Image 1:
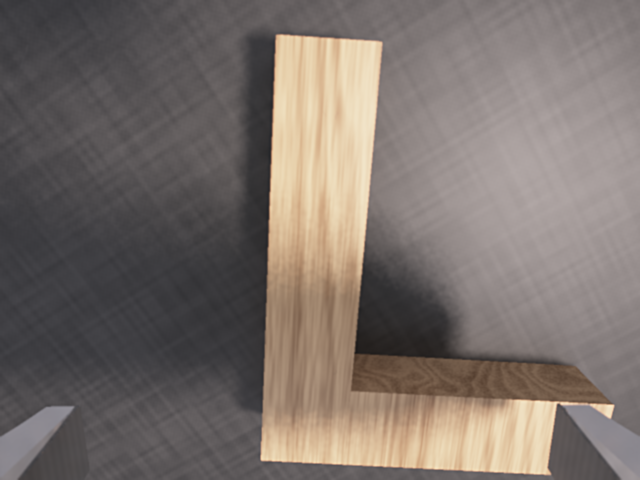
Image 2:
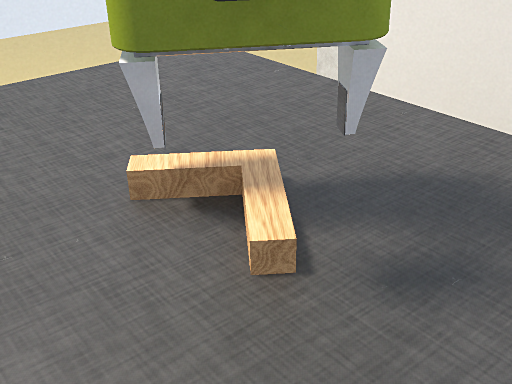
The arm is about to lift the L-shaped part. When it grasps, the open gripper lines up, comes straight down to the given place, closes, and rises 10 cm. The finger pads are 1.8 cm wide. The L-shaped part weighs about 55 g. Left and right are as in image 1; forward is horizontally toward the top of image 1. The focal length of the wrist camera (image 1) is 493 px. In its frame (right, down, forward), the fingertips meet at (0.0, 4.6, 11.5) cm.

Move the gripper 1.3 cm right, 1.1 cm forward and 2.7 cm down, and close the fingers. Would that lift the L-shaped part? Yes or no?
Yes
